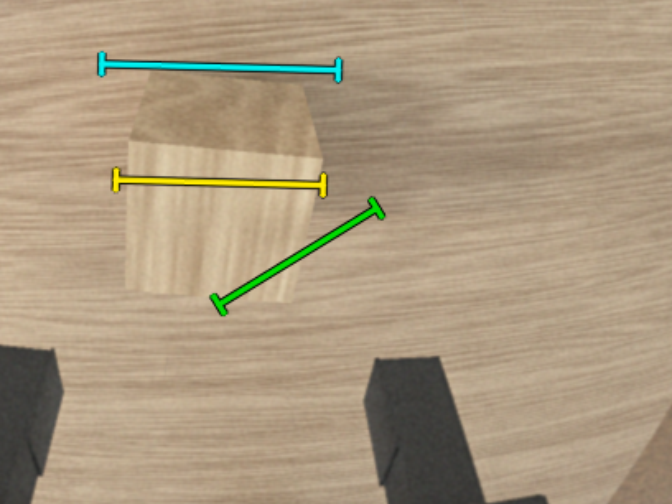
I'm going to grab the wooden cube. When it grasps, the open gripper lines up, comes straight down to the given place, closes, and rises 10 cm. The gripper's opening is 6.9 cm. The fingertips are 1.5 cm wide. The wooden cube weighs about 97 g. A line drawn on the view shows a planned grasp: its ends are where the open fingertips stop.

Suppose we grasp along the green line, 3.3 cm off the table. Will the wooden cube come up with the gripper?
No.
